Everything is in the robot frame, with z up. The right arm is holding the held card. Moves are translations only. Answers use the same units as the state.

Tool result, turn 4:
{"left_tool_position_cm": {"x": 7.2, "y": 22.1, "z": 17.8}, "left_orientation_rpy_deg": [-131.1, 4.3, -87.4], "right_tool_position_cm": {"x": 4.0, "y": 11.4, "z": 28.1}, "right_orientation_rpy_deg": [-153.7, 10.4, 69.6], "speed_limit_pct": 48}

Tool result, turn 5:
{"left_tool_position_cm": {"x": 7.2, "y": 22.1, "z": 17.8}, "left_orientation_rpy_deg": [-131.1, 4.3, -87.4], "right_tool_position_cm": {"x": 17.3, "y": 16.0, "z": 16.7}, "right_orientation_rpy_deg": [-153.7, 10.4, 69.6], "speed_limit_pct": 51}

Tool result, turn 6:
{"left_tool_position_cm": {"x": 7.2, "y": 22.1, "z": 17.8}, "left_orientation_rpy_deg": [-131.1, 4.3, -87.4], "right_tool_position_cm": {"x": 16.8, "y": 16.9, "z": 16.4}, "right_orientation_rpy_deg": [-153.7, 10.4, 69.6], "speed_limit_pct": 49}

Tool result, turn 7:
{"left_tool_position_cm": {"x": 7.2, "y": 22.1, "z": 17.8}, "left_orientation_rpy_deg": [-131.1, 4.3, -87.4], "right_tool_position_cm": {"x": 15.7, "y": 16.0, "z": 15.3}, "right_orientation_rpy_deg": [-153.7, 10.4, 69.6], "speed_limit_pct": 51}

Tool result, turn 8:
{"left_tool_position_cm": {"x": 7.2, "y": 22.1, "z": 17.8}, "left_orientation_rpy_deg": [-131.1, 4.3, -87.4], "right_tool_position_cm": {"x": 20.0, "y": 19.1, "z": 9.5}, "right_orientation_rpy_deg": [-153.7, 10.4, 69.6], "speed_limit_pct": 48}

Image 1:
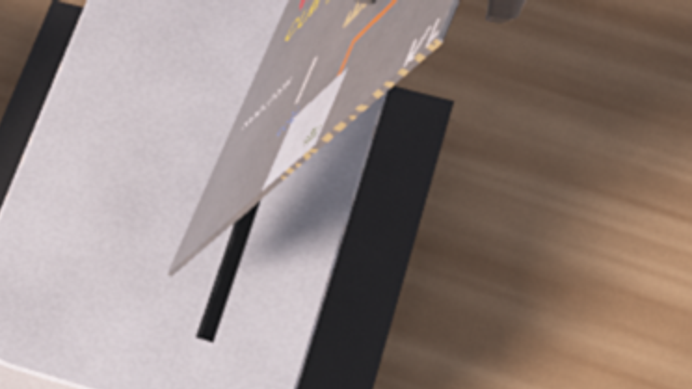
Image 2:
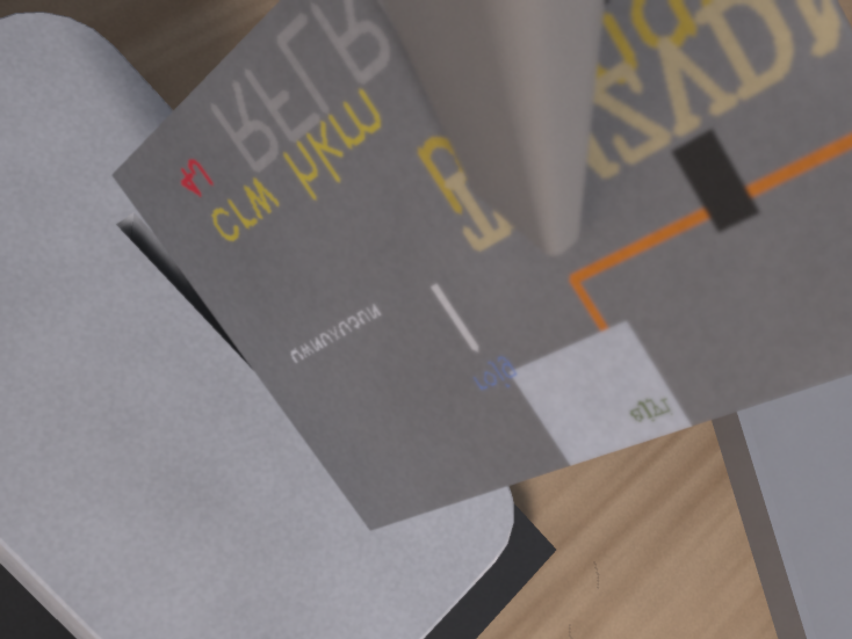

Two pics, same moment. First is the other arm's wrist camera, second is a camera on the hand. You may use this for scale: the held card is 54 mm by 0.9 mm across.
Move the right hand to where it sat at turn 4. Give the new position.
{"x": 4.0, "y": 11.4, "z": 28.1}
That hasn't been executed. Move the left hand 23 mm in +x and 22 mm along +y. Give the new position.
{"x": 9.5, "y": 24.3, "z": 17.8}
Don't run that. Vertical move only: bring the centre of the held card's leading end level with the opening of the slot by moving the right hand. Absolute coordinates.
{"x": 20.0, "y": 19.1, "z": 7.8}
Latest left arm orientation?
[-131.1, 4.3, -87.4]
